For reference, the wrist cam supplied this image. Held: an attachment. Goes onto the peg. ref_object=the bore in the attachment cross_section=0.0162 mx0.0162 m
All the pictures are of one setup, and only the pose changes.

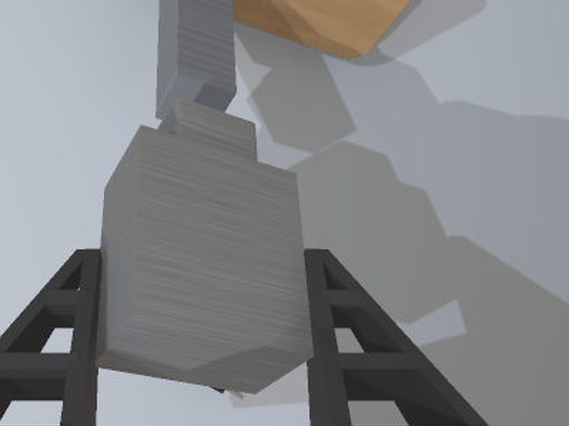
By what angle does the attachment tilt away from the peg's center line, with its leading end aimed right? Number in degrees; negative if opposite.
0

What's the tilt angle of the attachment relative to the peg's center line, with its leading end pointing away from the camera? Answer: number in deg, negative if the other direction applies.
0

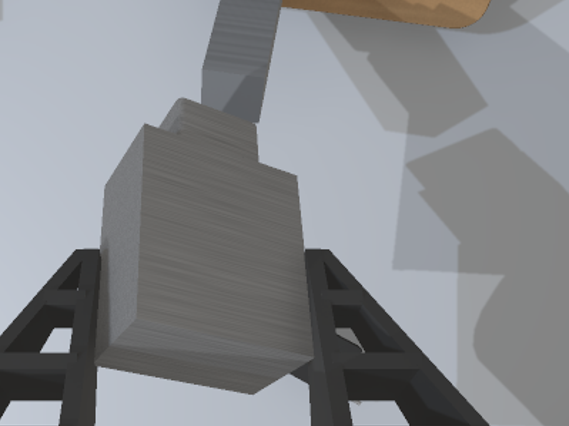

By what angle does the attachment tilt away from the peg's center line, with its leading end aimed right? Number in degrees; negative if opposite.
-11

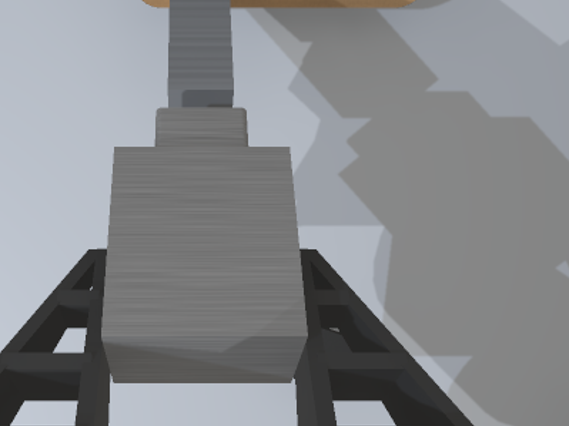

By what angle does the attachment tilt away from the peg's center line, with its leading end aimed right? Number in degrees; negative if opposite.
0

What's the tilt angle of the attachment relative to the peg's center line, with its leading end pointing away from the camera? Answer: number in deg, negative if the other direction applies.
0

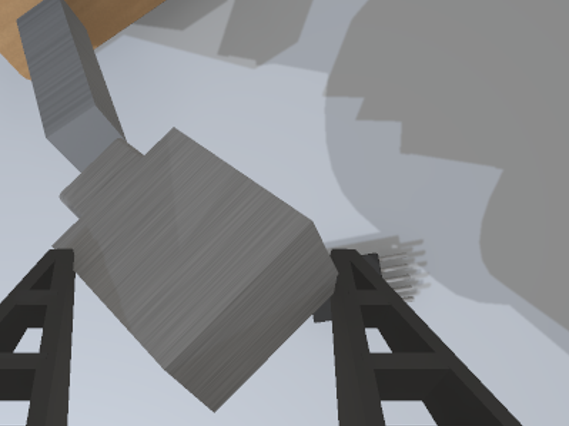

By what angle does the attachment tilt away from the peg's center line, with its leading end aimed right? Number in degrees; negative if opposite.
-20

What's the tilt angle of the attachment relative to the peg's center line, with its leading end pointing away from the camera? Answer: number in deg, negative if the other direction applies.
8

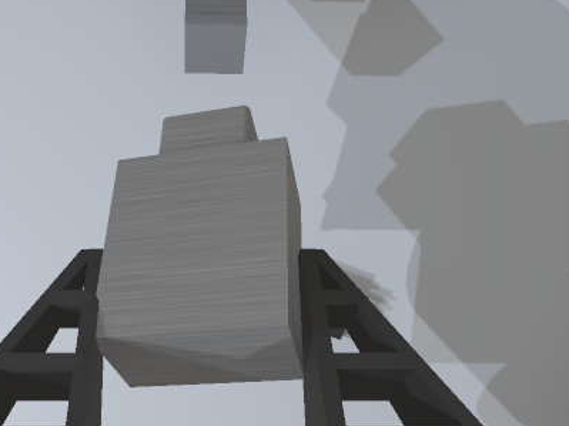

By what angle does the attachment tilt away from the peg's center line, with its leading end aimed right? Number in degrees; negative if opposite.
2

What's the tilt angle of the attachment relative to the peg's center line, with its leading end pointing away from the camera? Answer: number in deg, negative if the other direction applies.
1

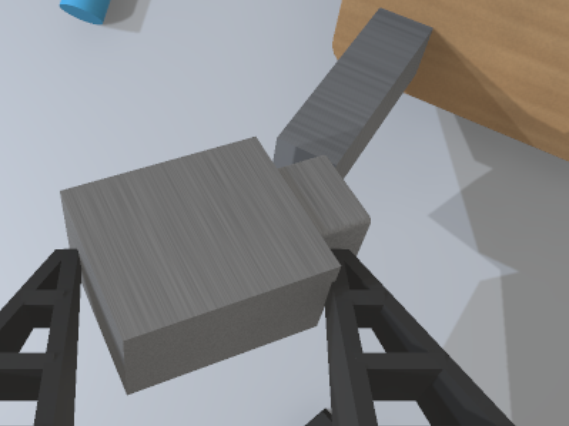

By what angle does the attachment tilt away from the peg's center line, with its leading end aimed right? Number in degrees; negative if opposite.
34

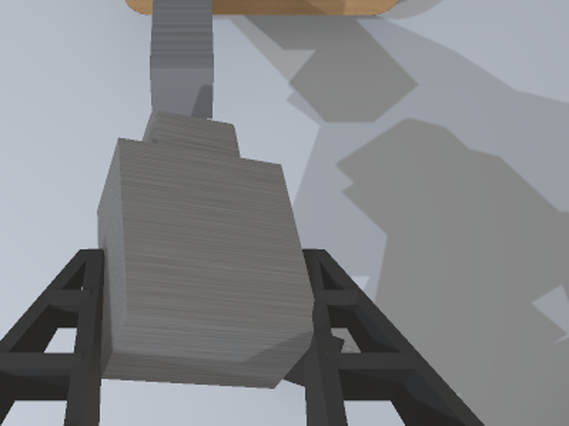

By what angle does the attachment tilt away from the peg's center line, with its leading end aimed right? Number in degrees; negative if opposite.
-5

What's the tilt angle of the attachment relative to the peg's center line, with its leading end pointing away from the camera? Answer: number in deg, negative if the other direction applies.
0

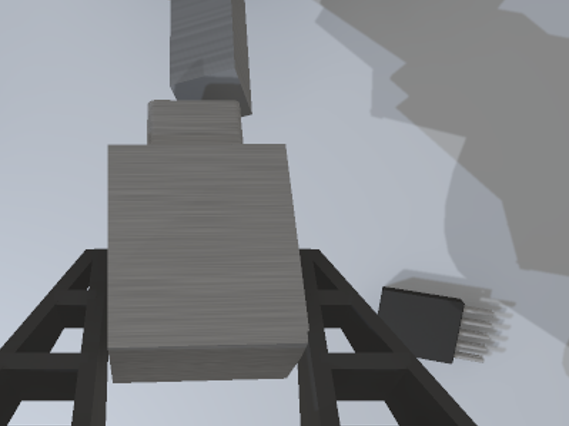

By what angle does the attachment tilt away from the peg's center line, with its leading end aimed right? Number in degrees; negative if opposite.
-2

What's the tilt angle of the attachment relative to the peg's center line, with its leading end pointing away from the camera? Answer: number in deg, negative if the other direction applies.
-5
